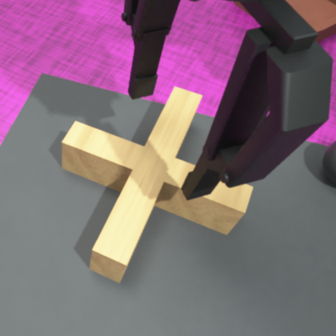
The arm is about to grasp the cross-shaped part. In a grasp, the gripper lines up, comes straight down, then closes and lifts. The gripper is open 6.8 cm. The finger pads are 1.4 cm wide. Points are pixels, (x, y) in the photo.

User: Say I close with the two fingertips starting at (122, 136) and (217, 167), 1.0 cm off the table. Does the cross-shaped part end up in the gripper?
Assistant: Yes
